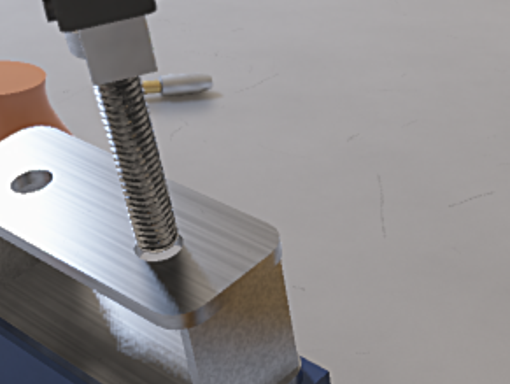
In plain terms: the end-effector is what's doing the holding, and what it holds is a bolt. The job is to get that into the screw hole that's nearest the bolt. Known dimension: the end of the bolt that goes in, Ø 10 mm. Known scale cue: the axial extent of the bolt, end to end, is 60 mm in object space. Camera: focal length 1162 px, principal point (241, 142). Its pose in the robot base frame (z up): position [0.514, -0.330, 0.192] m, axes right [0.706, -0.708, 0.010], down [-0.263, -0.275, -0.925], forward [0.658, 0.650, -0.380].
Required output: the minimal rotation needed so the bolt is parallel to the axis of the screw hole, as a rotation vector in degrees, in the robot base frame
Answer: [-3, 3, -1]

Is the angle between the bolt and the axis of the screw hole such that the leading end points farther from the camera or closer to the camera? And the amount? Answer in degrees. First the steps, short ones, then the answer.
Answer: Leading end at (157, 239)
30 mm back along its center line: (130, 133)
If it were straight, that would be at (130, 127)
The difference has a component of 5.7 px closer to the camera
At about 2.36 px/mm, that's 5.7 / 2.36 = 2.4 mm
Its back end leans asin(2.4 / 30) = 5° that way, so its leading end points farther from the camera
So: 5° farther

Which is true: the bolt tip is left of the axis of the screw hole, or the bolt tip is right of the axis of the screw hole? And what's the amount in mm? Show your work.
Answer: Leading end at (157, 239), screw hole at (158, 245)
Gap along the axis ≈ 1.6 mm
Pushed straight in, it lands at (159, 245)
Its miss has a component of 0.5 px right
Scale that way ≈ 4.44 px/mm
Offset = 0.5 / 4.44 = 0.1 mm
So: 0.1 mm right

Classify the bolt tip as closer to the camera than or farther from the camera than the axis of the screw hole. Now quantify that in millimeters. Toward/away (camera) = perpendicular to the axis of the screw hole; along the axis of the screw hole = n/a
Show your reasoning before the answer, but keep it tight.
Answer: Leading end at (157, 239), screw hole at (158, 245)
Gap along the axis ≈ 1.6 mm
Pushed straight in, it lands at (159, 245)
Its miss has a component of 0.2 px farther from the camera
Scale that way ≈ 2.59 px/mm
Offset = 0.2 / 2.59 = 0.1 mm
So: 0.1 mm farther

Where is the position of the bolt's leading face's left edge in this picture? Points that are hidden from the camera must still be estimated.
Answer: (137, 244)

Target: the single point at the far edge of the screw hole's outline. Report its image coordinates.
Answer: (155, 231)

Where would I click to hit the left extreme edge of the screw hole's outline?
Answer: (134, 251)

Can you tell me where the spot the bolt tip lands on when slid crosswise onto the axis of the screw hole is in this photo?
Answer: (157, 239)

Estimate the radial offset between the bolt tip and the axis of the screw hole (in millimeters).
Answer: 0.1
